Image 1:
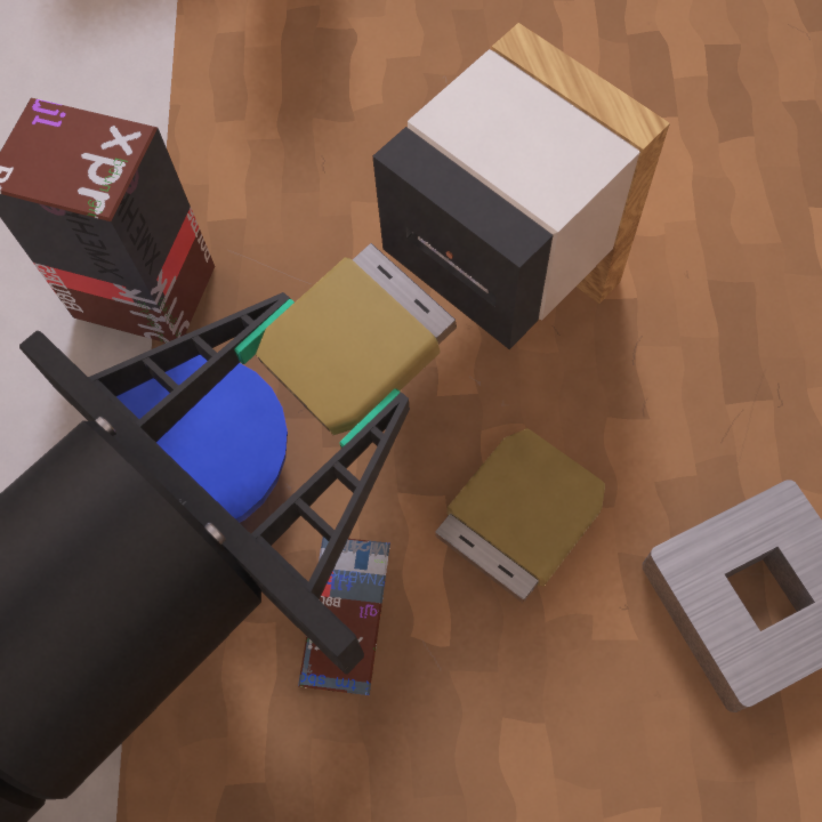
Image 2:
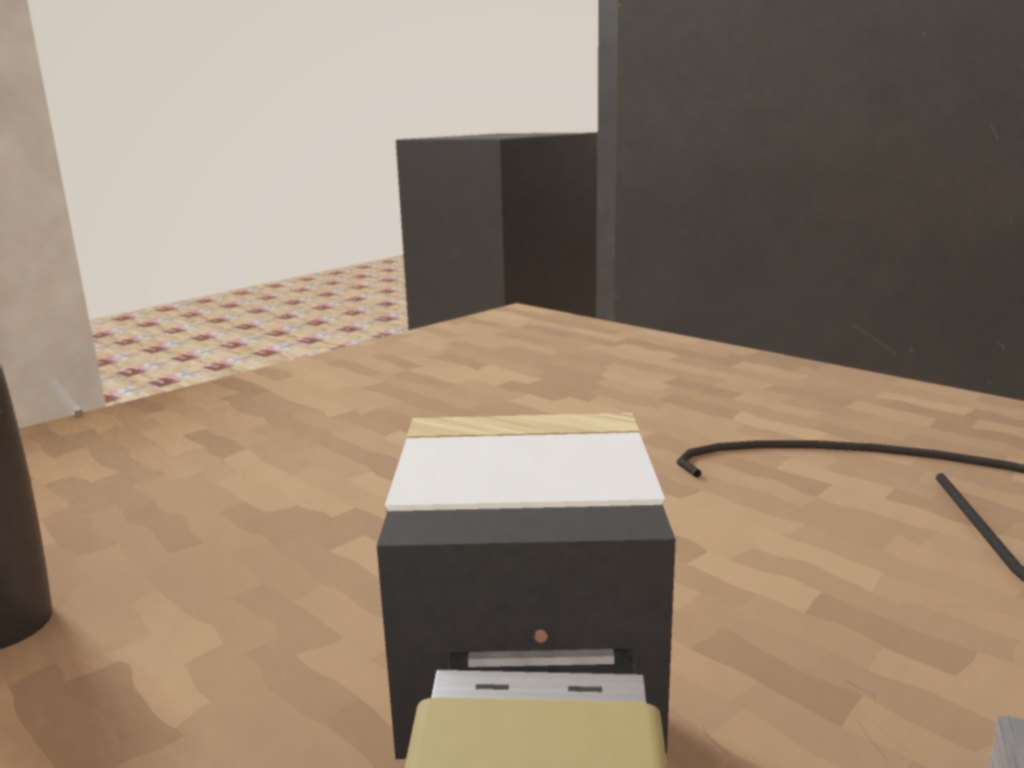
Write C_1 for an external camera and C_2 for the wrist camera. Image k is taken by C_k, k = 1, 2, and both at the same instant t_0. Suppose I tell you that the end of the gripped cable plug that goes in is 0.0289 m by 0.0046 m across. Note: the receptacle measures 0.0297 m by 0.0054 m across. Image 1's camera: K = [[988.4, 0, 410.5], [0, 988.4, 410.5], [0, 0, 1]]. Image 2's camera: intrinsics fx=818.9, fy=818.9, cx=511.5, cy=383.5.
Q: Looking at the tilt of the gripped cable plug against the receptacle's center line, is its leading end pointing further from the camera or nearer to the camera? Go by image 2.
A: nearer

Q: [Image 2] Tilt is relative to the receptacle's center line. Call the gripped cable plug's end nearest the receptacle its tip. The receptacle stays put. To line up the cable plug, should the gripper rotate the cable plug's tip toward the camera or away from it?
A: Rotate the tip 7° away from the camera.

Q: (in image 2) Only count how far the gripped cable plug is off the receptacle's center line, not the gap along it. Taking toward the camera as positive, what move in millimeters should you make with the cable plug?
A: -6.1 mm

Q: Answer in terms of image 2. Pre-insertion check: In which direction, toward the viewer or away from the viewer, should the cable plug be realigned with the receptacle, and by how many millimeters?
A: Away from the viewer, 6.1 mm

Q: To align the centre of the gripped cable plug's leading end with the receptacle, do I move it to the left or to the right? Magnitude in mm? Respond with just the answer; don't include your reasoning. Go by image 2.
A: right, 0.4 mm

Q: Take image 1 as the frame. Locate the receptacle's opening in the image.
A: (450, 266)

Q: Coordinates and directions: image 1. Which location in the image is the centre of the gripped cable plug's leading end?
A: (413, 284)

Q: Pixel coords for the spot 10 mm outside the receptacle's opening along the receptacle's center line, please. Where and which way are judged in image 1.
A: (422, 293)

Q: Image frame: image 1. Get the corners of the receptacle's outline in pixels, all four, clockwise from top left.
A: (405, 226), (496, 296), (495, 307), (406, 238)

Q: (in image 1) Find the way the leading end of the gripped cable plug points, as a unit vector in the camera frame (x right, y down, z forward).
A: [0.72, -0.68, 0.14]

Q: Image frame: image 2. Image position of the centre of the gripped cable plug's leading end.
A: (539, 683)

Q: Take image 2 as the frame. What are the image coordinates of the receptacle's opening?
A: (541, 664)

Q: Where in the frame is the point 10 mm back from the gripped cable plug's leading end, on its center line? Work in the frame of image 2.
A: (537, 741)

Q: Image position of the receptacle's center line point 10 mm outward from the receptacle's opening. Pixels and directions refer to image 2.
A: (543, 708)

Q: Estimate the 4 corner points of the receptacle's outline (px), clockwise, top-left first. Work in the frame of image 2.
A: (446, 652), (635, 648), (635, 677), (448, 681)

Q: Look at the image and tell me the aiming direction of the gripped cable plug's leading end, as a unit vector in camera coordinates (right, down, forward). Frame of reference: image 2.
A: [0.06, -0.42, 0.90]

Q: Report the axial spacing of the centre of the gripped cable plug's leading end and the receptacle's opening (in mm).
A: 12.1 mm

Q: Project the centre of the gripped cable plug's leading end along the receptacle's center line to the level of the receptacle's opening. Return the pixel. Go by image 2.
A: (537, 631)

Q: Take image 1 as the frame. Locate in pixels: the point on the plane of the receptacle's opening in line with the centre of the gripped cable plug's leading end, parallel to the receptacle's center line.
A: (448, 251)

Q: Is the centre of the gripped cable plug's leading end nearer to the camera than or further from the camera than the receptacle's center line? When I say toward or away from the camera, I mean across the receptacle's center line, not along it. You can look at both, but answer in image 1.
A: nearer
